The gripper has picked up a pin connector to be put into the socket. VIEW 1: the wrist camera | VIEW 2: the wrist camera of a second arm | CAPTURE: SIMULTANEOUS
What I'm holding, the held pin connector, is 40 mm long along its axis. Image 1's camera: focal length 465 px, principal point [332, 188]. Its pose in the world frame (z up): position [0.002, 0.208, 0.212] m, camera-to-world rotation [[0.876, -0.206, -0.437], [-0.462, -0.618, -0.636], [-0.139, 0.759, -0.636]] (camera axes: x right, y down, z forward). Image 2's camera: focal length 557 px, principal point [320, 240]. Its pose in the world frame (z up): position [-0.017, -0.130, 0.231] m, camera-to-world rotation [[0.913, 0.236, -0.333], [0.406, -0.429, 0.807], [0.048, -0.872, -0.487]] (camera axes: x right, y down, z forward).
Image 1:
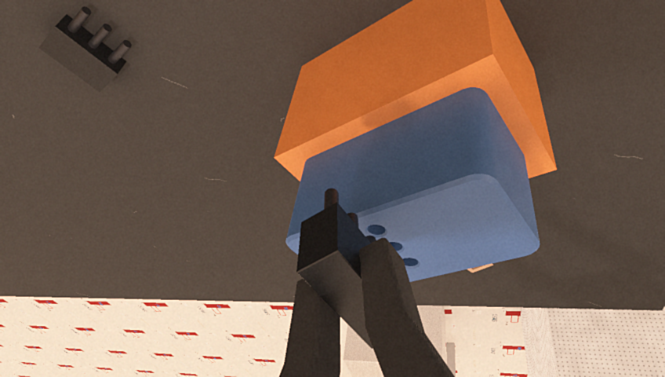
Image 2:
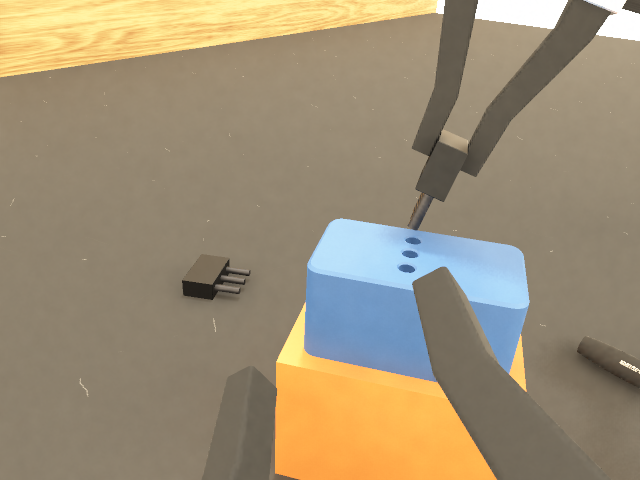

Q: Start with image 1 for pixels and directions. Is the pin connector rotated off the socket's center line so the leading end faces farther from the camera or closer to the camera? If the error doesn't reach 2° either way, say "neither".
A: farther

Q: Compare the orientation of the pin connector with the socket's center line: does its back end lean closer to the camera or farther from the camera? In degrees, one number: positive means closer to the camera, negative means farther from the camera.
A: 17

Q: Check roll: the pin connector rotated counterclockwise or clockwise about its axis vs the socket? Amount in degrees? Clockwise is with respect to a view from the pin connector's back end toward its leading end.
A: 2° clockwise

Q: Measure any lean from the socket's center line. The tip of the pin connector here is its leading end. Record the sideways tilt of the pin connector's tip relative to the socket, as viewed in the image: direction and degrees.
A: Left, 8°

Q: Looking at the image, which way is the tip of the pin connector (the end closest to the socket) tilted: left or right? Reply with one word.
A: left

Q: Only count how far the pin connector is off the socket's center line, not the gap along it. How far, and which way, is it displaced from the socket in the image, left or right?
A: 16.2 mm left

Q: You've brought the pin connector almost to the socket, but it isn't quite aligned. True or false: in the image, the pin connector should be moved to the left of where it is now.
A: False

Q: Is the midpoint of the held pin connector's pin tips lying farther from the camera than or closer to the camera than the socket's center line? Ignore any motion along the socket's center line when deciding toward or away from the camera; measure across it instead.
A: closer

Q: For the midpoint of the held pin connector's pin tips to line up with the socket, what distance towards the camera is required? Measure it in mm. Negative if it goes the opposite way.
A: -19.9
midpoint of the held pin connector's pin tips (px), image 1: [351, 218]
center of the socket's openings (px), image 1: [393, 247]
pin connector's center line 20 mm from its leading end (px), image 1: [353, 256]
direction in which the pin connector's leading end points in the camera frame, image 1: [0.00, -0.54, 0.84]
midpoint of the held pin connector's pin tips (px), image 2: [415, 220]
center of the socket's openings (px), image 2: [410, 252]
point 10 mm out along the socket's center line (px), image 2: [413, 232]
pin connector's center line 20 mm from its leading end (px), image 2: [434, 181]
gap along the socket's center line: 2.9 mm
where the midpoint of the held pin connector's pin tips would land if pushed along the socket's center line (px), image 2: [414, 225]
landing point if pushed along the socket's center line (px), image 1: [352, 211]

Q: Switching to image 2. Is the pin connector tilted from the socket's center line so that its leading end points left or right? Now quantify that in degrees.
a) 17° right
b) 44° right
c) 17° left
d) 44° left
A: c
